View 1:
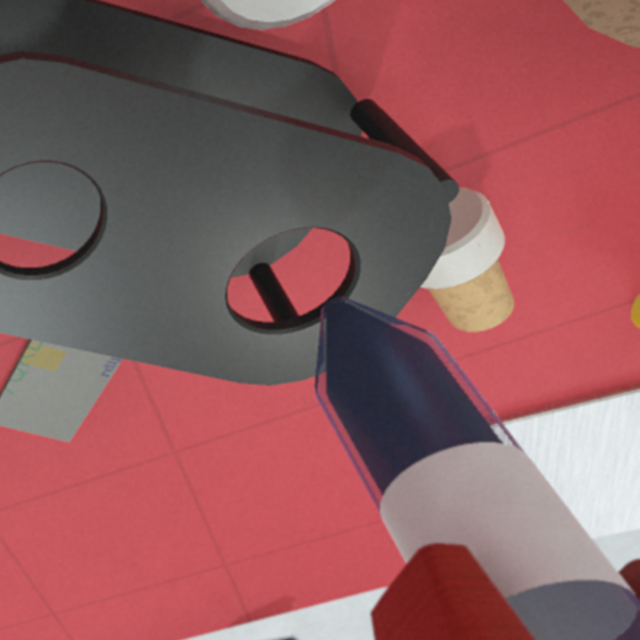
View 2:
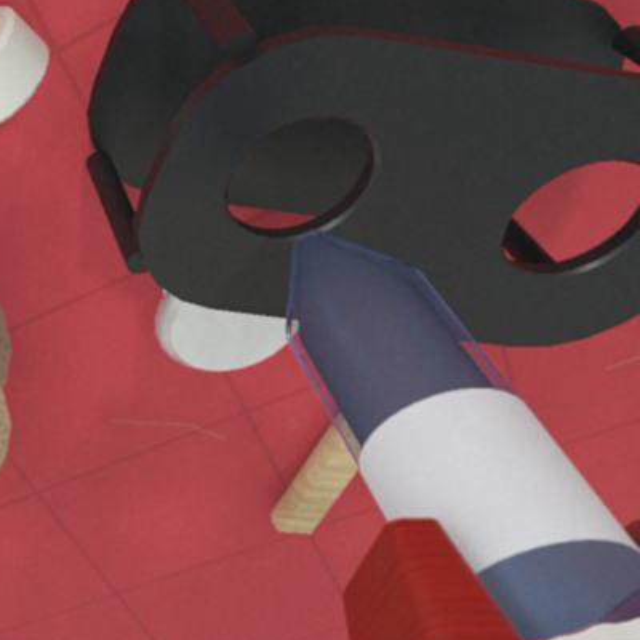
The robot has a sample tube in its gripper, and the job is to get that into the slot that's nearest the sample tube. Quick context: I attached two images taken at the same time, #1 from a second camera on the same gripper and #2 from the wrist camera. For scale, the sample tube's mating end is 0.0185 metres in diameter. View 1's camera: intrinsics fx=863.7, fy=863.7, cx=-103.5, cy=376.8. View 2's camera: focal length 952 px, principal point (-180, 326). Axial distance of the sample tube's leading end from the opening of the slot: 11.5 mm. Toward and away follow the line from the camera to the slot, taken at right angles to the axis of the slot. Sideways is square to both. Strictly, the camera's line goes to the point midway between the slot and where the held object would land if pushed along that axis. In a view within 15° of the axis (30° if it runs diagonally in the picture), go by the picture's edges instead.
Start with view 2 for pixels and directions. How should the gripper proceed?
Shift the sample tube 4 mm right. Then guide it straight in.
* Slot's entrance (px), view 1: (292, 283)
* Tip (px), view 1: (336, 308)
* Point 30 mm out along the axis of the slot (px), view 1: (360, 396)
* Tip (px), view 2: (309, 242)
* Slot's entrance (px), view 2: (301, 182)
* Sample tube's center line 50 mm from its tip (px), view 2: (485, 508)
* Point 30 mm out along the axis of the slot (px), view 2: (387, 304)
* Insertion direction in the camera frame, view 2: [0.00, -0.65, 0.76]
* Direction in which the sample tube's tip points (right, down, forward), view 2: [0.00, -0.65, 0.76]
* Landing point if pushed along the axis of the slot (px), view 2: (281, 199)
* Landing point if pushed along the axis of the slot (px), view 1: (311, 269)
